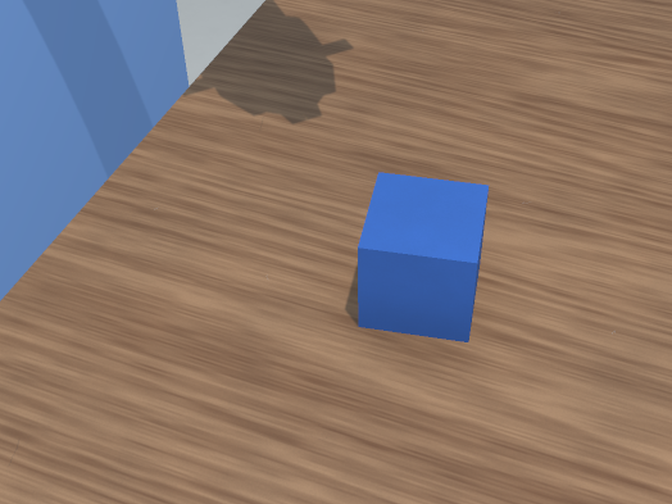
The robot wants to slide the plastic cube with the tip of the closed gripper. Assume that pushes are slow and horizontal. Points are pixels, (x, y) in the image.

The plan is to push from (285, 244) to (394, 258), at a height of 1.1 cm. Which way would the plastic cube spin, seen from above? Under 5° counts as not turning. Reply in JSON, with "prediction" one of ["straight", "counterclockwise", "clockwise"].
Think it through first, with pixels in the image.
In the image, it goes mostly right.
The center of mass is at (423, 256). Projected to the push's height, it's at (421, 278).
The push's line passes above the center of mass.
Pushing right, above the center of mass, turns it clockwise.
Answer: {"prediction": "clockwise"}
